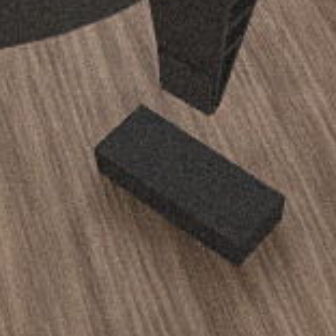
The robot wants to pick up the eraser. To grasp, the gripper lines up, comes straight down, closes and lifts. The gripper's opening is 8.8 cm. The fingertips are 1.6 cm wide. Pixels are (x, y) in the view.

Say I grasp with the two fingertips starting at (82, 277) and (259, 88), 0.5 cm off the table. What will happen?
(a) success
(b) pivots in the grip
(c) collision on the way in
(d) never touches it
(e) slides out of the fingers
a
